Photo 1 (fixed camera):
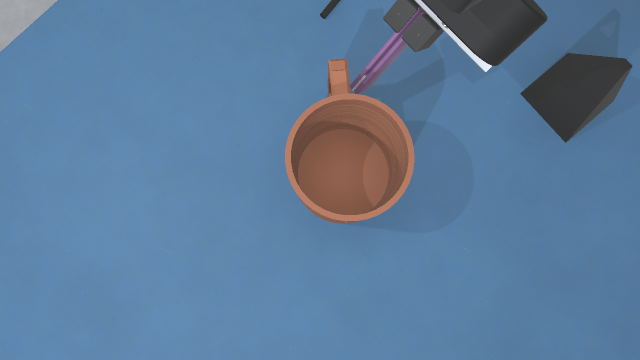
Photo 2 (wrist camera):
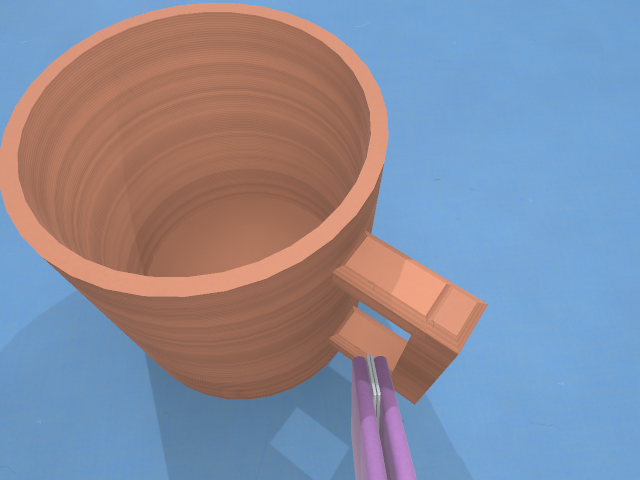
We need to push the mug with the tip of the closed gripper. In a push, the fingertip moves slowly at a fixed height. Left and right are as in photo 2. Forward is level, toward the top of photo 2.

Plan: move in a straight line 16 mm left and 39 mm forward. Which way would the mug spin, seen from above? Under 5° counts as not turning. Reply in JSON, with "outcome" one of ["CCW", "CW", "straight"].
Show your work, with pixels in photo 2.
The push goes from (368, 396) to (304, 251).
In photo 2, it goes mostly up.
The center of mass is at (250, 247). Projected to the push's height, it's at (249, 243).
The push's line passes right of the center of mass.
Pushing up, right of the center of mass, turns it counterclockwise.
Answer: {"outcome": "CCW"}
